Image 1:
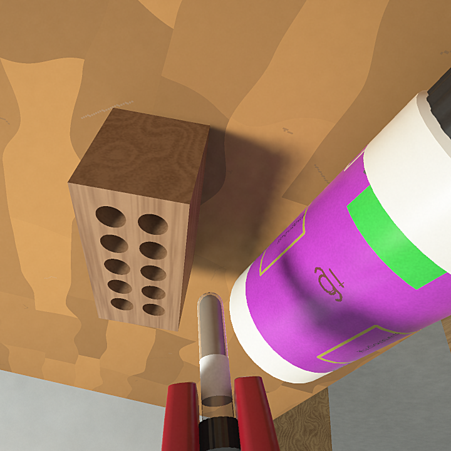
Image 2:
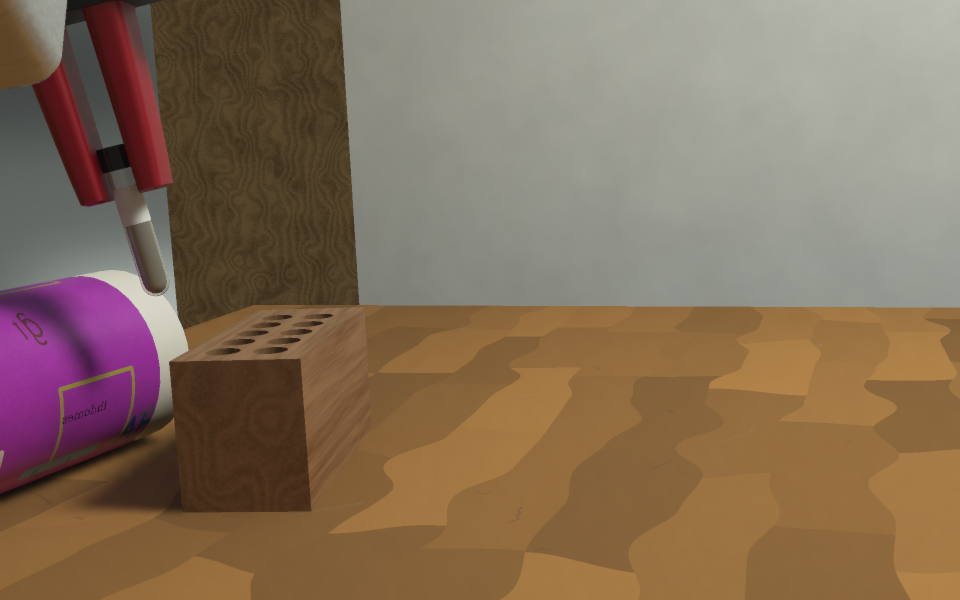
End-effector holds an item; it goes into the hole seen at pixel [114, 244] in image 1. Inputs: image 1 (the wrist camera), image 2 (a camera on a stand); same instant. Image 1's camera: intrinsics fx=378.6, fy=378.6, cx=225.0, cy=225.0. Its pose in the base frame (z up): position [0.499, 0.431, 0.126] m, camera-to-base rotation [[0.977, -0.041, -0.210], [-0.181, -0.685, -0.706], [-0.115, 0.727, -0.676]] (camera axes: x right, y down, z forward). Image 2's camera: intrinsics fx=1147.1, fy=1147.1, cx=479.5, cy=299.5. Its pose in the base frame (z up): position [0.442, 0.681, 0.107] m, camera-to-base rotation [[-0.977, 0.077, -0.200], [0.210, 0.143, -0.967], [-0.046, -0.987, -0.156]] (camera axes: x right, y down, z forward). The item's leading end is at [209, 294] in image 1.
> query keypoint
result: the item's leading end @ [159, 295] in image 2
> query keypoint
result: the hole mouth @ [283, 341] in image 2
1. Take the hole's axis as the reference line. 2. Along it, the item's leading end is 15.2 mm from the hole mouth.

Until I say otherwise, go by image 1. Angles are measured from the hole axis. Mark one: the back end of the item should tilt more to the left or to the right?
left
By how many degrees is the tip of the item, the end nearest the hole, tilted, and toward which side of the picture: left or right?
11° to the left
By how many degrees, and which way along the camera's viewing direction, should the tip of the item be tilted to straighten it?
4° toward the camera
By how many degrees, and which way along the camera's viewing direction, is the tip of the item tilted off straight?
4° away from the camera
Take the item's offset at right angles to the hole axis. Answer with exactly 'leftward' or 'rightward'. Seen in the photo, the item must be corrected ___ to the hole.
leftward
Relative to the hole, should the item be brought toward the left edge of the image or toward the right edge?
It should be brought toward the left edge.
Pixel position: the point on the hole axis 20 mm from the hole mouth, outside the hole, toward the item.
[94, 291]
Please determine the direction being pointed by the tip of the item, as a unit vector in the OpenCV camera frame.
[-0.09, -0.72, 0.69]
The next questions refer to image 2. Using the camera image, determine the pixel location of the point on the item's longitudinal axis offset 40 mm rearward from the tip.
[119, 165]
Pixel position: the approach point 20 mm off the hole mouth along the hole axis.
[278, 274]
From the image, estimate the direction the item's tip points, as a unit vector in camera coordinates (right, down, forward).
[0.25, 0.95, 0.17]
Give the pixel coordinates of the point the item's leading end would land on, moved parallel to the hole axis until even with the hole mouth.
[163, 345]
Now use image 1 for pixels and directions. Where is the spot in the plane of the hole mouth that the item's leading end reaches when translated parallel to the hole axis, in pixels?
[215, 257]
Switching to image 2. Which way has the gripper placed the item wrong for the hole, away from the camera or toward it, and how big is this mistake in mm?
Away from the camera, 10 mm.
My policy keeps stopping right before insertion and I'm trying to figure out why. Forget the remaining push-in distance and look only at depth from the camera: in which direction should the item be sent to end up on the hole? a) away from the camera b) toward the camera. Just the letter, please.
b
